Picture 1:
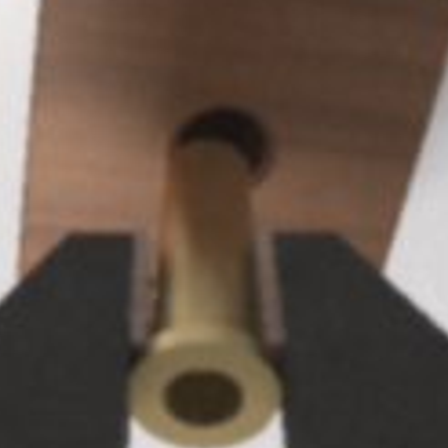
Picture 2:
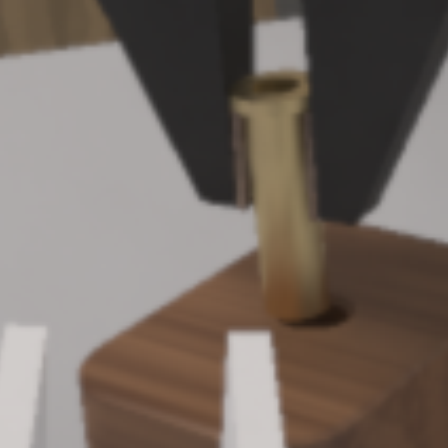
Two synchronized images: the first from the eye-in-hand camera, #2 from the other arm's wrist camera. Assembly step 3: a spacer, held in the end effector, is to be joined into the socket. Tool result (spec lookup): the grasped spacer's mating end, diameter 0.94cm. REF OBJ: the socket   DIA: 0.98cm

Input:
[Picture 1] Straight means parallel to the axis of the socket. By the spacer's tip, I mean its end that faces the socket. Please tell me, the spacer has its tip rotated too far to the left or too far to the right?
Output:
Too far to the right.
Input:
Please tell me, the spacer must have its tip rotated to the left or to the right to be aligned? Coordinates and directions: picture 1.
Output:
To the left.
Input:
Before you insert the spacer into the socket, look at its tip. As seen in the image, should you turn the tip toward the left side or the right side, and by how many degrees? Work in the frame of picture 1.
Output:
The left side, 2 degrees
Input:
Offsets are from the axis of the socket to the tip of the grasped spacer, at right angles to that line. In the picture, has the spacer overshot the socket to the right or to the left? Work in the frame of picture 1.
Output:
It has overshot to the left.
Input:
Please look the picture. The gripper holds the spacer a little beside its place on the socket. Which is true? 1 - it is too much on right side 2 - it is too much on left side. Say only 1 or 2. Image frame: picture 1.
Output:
2
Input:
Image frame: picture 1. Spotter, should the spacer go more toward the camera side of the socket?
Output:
Yes
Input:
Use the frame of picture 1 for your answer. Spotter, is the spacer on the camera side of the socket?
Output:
No
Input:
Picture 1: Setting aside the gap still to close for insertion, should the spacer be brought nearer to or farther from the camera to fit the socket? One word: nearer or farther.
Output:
nearer
